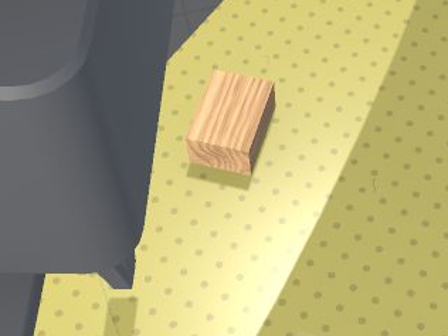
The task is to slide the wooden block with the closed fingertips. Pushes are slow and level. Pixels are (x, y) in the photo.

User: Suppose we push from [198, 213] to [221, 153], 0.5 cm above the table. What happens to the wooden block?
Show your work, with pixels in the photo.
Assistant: In the photo, it goes mostly up.
The center of mass is at [232, 121].
The push's line passes through the center of mass.
Pushing up, through the center of mass, slides it with almost no turn.
Answer: It slides along with almost no turn.
